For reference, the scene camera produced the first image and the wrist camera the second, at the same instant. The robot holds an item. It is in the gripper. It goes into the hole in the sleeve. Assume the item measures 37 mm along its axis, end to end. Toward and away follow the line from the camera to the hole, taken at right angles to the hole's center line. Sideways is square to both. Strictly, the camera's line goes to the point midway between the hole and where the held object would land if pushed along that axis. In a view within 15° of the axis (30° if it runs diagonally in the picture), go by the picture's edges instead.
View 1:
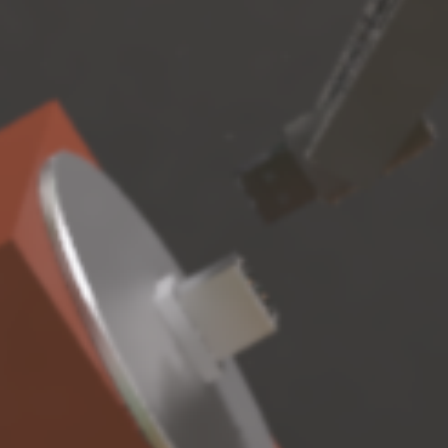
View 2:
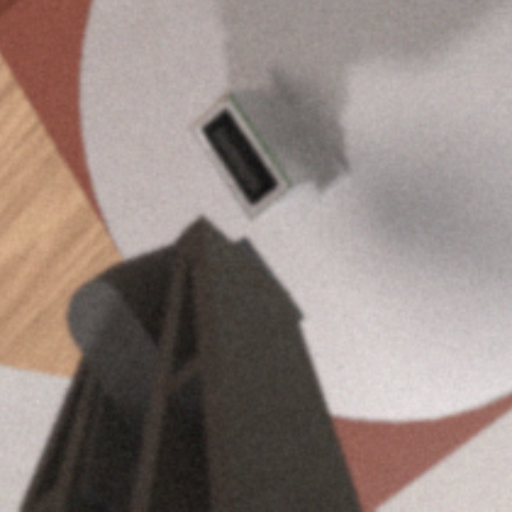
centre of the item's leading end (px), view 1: [250, 198]
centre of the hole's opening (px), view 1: [256, 290]
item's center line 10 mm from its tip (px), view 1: [295, 172]
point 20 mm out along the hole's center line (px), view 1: [346, 239]
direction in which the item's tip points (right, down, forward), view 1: [-0.87, 0.49, 0.06]
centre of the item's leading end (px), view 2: [263, 286]
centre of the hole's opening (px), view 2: [239, 156]
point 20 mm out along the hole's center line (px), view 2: [176, 171]
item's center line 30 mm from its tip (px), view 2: [156, 343]
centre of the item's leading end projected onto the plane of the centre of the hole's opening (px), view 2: [285, 275]
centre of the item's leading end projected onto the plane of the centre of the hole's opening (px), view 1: [215, 218]
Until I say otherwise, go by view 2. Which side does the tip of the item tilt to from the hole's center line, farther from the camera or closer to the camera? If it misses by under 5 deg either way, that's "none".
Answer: none
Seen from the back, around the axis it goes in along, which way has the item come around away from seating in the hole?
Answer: Counterclockwise
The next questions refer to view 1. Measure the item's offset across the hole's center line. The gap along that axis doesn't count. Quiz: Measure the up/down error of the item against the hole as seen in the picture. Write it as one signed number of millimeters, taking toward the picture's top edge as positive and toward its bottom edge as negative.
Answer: +16.1 mm
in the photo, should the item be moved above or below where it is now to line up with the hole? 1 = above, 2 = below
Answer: 2
